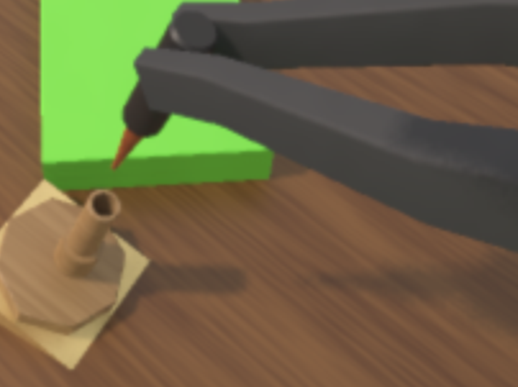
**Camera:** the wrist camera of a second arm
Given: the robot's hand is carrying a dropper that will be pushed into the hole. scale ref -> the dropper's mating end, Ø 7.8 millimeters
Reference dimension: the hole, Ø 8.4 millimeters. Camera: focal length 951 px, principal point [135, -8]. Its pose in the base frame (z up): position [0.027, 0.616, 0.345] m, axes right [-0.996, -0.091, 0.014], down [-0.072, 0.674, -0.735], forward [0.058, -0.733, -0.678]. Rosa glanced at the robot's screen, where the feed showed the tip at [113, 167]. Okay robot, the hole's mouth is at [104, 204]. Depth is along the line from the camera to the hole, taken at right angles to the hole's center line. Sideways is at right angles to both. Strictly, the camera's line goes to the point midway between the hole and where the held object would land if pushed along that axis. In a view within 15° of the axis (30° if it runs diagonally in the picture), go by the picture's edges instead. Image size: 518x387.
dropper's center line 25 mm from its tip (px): [137, 127]
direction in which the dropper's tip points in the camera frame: [-0.29, 0.60, 0.75]
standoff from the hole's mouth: 23.2 mm
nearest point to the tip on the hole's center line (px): [122, 172]
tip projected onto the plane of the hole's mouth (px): [96, 200]

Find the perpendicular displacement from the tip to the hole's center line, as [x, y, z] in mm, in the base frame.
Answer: [-2.7, 0.8, -0.9]

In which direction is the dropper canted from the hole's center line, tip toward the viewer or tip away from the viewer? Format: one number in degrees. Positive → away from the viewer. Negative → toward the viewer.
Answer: -1

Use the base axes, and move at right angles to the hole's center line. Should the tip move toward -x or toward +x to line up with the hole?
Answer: -x

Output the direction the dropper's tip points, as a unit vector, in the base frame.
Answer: [0.29, -0.12, -0.95]

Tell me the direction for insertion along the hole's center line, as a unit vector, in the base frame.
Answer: [0.26, -0.14, -0.96]

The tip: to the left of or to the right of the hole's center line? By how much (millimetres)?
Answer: 3.0 mm left

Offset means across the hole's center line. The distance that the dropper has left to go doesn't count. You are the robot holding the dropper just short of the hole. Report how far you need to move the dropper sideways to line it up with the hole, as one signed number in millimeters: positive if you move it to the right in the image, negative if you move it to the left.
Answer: +3.0 mm

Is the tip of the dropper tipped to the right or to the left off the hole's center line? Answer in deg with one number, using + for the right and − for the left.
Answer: -1
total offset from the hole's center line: 3.0 mm
